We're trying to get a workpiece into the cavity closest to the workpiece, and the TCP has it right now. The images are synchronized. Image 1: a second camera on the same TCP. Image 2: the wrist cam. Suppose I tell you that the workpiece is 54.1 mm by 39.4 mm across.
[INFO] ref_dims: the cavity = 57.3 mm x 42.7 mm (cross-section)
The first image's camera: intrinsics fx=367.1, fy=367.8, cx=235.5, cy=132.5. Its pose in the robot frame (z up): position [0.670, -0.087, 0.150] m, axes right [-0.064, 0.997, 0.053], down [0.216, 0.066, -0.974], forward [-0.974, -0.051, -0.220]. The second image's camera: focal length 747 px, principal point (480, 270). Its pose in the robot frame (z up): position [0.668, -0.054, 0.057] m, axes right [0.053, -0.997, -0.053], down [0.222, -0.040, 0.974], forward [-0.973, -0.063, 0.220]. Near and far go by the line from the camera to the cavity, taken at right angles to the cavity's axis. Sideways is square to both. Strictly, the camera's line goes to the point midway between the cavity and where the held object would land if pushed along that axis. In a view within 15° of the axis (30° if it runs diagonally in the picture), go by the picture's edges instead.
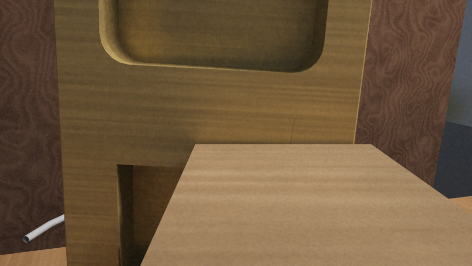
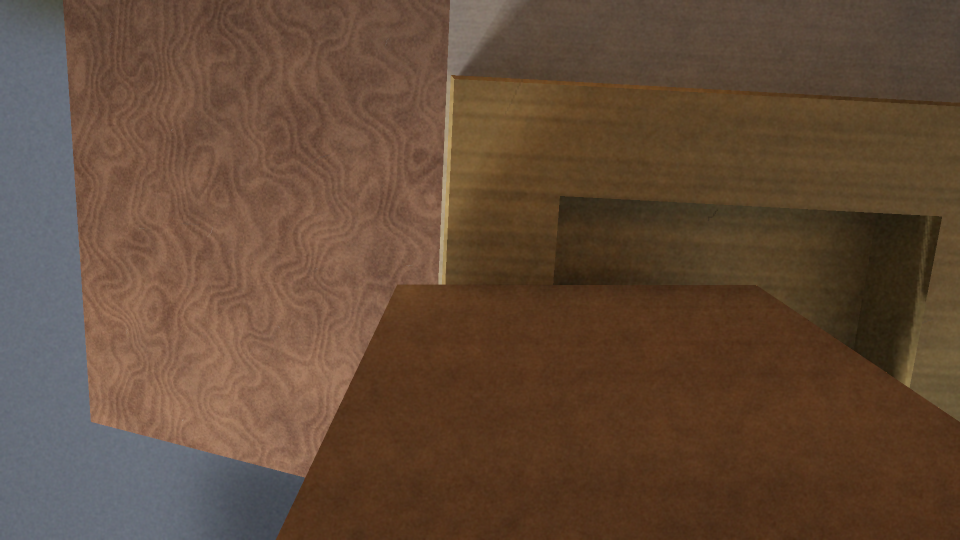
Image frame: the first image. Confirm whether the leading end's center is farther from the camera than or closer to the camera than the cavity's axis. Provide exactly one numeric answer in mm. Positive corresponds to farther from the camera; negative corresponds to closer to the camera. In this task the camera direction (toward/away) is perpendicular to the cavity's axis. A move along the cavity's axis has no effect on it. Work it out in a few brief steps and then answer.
The first image: leading end at (281, 203), cavity at (204, 230)
The second image: leading end at (572, 405), cavity at (733, 342)
Let g be the gap along the axis, d the offset away from the first image's camera, and s the offset to the right in the first image
s ≈ 25.1 mm
In the first image it looks -12.2 mm out along the axis: 0.47 g + 0.86 d - 0.19 s = -12.2
In the second image it looks -9.5 mm out along the axis: 0.43 g - 0.64 d - 0.64 s = -9.5
Solving: g = 1.3 mm, d = -9.4 mm
Answer: -9.4
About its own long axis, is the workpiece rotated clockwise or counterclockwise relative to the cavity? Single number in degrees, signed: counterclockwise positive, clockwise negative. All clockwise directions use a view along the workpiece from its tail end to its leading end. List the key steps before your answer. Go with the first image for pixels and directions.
Across its leading end, its midline runs from (198, 203) to (364, 203)
Matched to the cavity, that would run from (198, 199) to (364, 208)
So it's rolled about 3° counterclockwise
Answer: 3
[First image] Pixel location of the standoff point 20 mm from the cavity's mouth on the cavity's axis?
(198, 265)
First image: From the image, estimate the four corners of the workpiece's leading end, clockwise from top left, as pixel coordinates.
(197, 145), (369, 145), (360, 258), (199, 257)
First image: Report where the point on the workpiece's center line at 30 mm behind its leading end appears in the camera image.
(295, 254)
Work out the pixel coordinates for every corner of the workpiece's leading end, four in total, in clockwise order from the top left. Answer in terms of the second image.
(400, 286), (751, 287), (733, 516), (406, 516)
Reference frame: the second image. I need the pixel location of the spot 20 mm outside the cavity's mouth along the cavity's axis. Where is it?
(783, 390)
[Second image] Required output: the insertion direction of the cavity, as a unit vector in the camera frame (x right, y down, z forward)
[0.01, -0.22, 0.98]
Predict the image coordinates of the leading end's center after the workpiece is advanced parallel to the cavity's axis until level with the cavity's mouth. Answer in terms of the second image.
(571, 402)
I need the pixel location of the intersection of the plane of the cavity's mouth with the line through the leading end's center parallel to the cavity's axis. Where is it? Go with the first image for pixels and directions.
(280, 202)
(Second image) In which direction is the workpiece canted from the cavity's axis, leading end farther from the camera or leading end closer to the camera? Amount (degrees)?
0 degrees
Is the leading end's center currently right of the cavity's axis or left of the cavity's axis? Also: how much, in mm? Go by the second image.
Left, 26.4 mm
